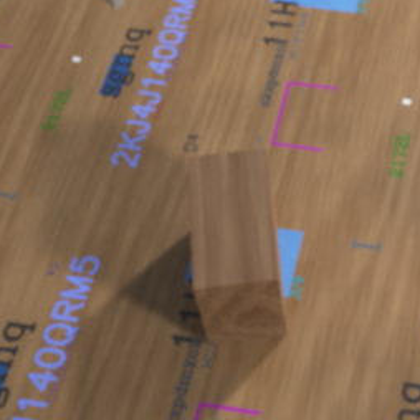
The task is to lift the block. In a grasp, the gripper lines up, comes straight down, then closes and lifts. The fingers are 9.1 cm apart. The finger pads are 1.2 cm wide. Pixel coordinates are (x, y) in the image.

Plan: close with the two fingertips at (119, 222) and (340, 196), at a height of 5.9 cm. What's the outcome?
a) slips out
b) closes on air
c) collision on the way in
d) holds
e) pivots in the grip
b
